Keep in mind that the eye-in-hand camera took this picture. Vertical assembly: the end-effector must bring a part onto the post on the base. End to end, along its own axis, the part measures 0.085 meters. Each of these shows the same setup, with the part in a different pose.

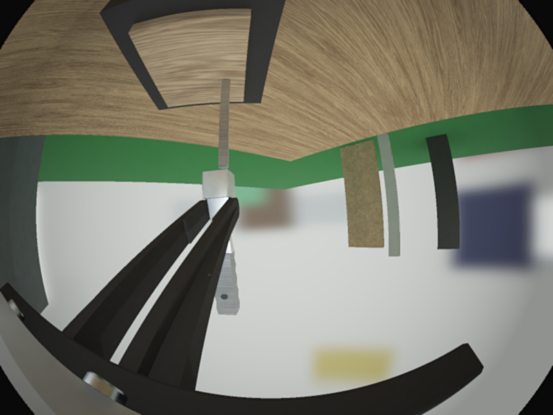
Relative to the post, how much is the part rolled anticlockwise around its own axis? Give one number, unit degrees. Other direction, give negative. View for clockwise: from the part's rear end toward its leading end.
+12
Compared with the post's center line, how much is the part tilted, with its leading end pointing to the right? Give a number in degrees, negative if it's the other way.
0
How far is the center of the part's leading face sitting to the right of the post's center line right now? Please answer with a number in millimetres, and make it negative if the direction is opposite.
-3
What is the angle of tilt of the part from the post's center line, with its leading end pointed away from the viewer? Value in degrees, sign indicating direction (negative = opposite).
0
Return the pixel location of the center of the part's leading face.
x=218, y=173
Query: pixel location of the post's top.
x=223, y=167

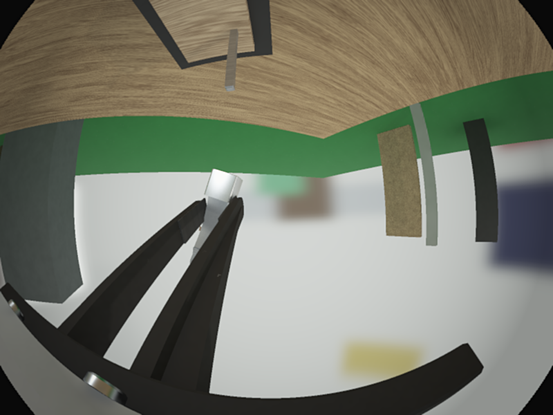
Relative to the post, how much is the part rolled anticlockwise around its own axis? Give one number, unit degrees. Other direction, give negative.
0
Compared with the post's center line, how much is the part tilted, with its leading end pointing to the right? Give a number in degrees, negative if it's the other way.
+20
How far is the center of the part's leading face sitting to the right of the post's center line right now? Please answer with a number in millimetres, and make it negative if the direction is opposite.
0
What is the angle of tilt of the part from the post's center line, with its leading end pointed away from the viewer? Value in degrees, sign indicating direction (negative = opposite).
-5
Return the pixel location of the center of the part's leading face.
x=228, y=174
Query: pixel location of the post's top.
x=229, y=89

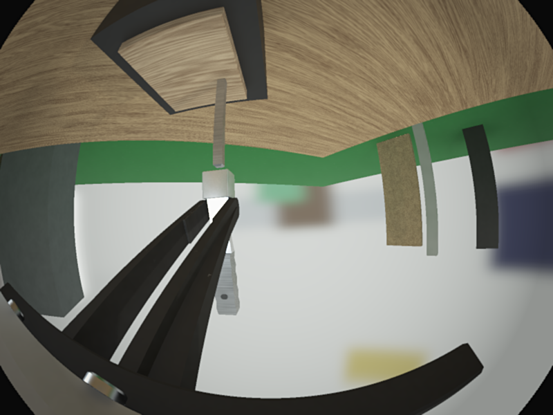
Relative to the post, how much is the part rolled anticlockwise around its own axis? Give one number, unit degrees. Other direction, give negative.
0
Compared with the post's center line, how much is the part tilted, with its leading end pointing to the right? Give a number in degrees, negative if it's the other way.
0
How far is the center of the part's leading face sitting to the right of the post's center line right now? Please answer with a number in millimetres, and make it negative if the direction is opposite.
0
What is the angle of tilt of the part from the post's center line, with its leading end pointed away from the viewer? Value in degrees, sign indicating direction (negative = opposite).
0
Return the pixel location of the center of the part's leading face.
x=218, y=173
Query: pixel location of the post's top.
x=218, y=166

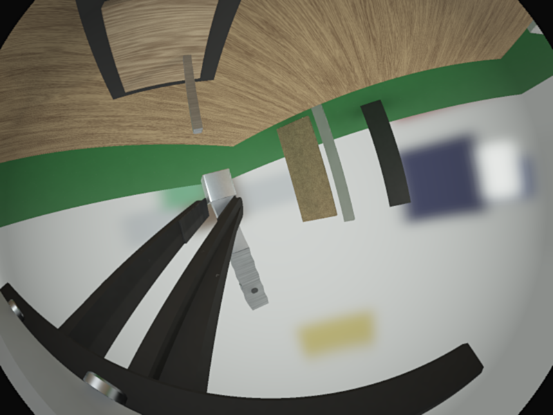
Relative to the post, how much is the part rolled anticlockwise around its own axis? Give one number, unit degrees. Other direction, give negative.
+1
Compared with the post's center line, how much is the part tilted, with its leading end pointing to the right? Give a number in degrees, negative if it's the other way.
-2
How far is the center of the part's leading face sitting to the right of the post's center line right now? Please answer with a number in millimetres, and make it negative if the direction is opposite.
+4
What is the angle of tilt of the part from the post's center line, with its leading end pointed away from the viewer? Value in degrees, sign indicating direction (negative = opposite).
0
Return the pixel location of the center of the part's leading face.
x=214, y=174
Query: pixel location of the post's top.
x=198, y=132

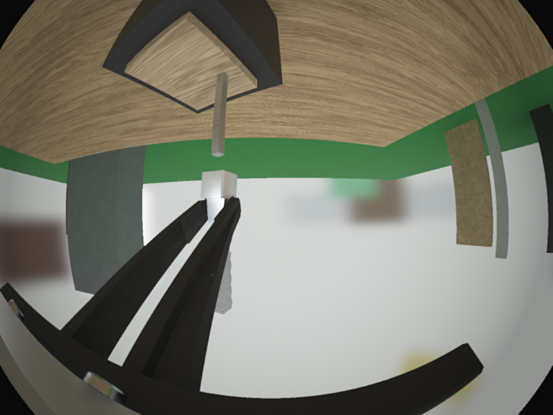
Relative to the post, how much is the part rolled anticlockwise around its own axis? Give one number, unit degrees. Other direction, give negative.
-4
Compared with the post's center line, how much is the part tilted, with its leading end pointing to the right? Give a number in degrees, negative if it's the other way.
+4
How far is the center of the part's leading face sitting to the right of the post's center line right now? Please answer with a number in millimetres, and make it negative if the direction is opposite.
+2
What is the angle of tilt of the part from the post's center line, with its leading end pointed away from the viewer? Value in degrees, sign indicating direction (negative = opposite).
-3
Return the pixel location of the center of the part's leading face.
x=220, y=173
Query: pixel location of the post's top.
x=217, y=155

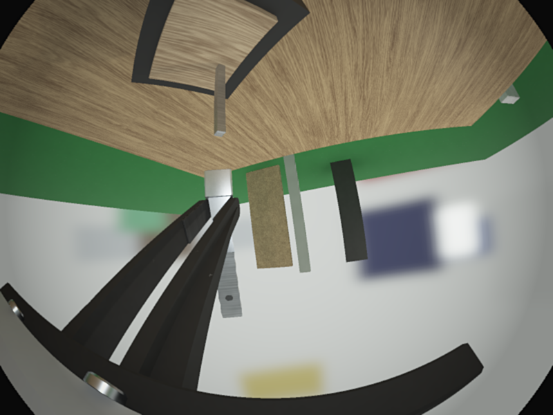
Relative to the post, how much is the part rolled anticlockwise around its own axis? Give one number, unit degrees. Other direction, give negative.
+27
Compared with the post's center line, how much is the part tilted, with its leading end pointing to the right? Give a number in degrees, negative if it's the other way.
+1
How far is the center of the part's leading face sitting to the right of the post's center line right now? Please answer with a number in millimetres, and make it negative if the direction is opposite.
-2
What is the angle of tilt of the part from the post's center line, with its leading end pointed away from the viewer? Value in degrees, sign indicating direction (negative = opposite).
-1
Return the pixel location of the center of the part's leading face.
x=218, y=173
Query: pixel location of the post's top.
x=219, y=135

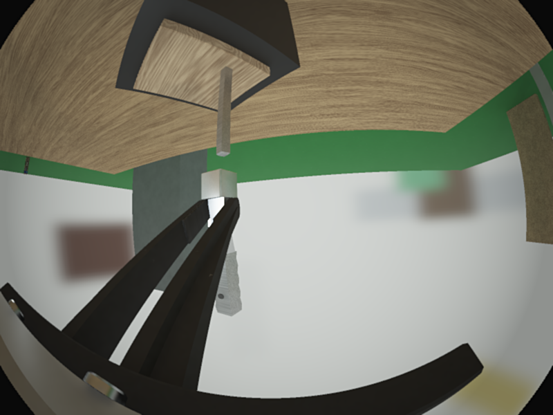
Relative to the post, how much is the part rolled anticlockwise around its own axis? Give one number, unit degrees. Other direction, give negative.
-17
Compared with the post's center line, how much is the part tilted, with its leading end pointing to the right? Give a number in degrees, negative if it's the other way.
0
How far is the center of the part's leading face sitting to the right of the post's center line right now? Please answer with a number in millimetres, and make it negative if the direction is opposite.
-2
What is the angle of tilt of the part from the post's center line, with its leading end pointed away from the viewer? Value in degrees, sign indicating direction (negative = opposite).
0
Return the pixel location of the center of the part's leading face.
x=219, y=173
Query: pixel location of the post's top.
x=223, y=155

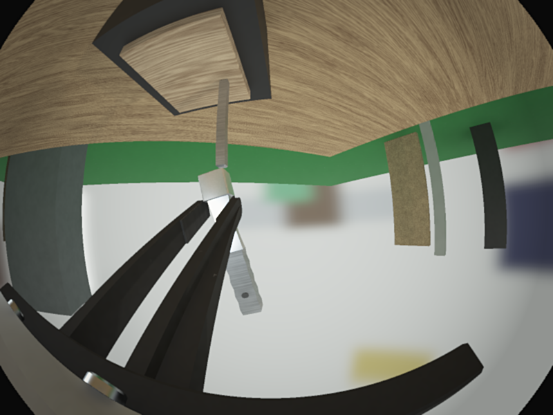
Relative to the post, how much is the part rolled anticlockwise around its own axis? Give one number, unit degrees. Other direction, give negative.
-2
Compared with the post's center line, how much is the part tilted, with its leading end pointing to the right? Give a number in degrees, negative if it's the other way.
-12
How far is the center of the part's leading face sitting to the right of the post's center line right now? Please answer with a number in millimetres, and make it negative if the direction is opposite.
-5
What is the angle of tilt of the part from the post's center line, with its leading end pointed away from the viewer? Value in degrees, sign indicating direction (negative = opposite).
+5
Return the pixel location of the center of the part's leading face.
x=214, y=174
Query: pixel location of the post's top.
x=221, y=167
